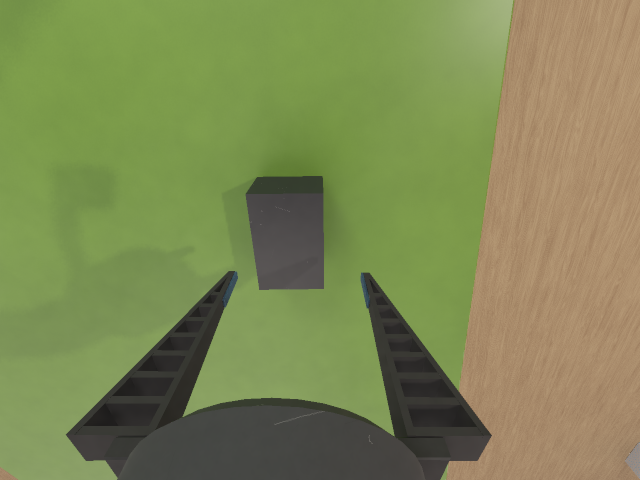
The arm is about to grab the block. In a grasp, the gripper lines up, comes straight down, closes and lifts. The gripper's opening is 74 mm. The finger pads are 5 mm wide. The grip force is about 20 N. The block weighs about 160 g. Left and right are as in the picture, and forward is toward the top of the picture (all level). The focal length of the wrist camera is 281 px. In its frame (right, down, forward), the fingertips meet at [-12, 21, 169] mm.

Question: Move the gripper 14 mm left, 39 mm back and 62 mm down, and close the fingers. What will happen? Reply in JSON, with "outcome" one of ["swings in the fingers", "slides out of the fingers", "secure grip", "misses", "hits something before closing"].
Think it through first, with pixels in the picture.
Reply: Open fingertips: [246, 268] and [332, 269]
Their height above the table: 22 mm
Way in: clear.
The fingers overlap it by 20 mm from their tips.
Width at the pads: 52 mm
Once gripped, the pads press on it head-on.
Weight: about 160 g
Center of mass: [290, 233], 35 mm horizontally from the middle of where it's gripped
The pads can hold that.
Answer: {"outcome": "secure grip"}

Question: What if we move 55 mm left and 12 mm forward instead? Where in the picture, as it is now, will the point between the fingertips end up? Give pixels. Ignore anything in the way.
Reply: [203, 259]

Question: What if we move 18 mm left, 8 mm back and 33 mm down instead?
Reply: [277, 257]

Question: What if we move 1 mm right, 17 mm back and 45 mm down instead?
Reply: [304, 259]

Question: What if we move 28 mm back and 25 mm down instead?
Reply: [302, 286]

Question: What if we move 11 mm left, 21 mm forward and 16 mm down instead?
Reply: [282, 233]

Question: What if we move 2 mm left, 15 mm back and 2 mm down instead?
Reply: [296, 291]

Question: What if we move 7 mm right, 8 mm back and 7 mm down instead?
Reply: [310, 279]

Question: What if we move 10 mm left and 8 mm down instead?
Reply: [283, 267]
